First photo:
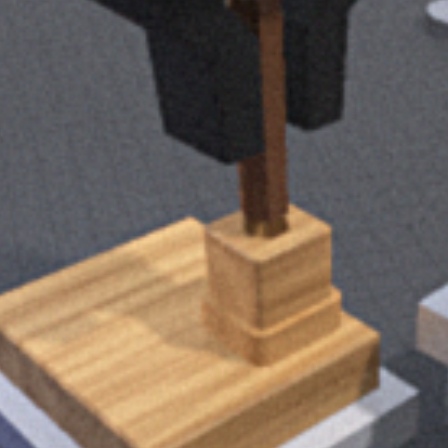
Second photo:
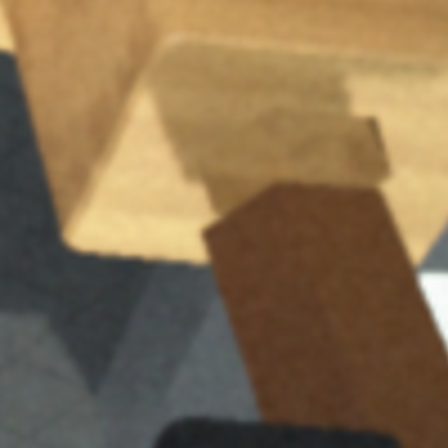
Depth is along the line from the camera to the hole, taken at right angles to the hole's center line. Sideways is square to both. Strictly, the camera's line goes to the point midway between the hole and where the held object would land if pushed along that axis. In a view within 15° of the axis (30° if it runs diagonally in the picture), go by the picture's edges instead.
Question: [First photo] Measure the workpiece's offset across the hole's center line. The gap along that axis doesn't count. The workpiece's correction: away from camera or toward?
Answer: Away from the camera.
